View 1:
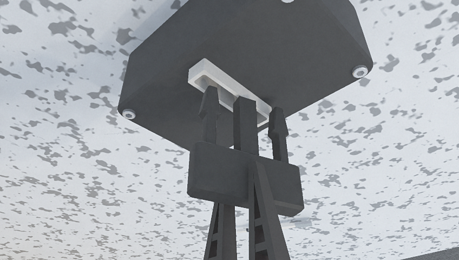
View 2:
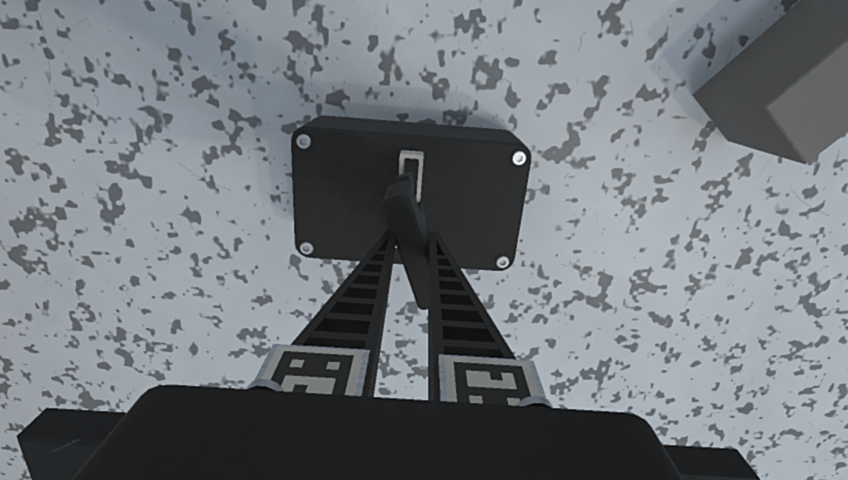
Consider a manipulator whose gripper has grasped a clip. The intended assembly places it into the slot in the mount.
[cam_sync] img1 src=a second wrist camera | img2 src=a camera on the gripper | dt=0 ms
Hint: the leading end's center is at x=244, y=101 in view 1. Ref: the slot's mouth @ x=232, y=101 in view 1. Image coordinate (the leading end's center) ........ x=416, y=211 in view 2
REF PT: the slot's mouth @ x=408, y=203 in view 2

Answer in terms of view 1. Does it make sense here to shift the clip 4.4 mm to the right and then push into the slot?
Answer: Not yet. That move goes the wrong way. Twist the clip 21° clockwise, as seen from its rear end. Shift the clip 4.4 mm to the left. Then slide it straight in.
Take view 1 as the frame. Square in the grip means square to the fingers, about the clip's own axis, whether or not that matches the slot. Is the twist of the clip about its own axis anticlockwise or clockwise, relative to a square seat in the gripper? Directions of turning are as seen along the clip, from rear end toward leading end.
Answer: anticlockwise
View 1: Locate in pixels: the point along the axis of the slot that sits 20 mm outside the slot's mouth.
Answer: x=233, y=145
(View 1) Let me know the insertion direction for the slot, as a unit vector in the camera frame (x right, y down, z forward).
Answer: [0.00, -0.81, 0.59]
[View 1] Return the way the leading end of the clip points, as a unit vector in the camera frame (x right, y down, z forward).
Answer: [0.00, -0.81, 0.59]
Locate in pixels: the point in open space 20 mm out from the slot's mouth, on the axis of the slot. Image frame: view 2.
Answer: x=406, y=221
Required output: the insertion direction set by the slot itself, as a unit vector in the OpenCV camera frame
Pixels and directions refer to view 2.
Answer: [0.00, -0.38, 0.92]
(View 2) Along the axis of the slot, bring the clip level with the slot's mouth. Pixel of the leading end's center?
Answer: x=416, y=211
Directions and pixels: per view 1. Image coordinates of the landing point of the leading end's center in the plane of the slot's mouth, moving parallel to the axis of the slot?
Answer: x=244, y=101
